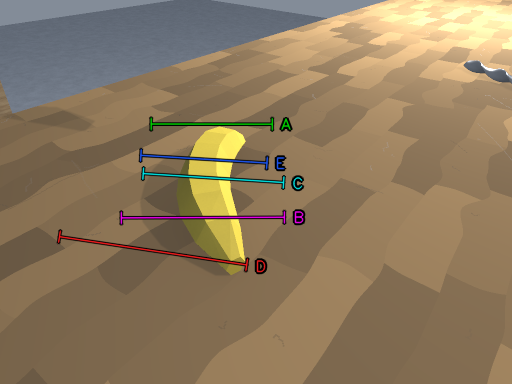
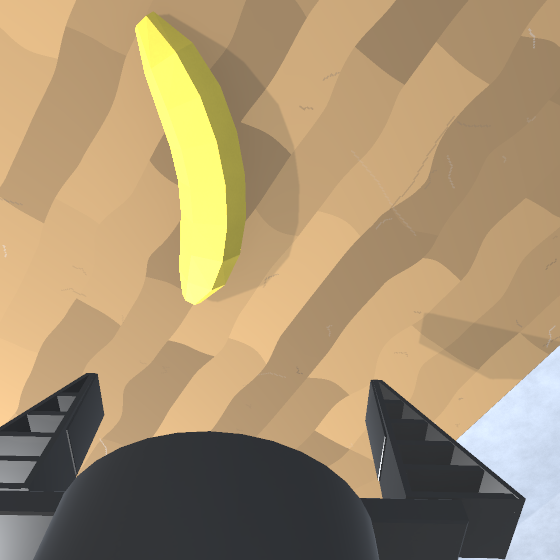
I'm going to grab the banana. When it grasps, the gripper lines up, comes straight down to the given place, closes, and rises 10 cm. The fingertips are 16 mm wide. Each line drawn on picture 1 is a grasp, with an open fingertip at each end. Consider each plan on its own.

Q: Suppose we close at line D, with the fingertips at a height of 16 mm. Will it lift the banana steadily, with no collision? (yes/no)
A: no

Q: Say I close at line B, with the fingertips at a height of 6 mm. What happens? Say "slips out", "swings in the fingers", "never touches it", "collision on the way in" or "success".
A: success

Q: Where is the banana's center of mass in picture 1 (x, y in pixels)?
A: (212, 177)

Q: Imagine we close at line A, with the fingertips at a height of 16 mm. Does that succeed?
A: No.
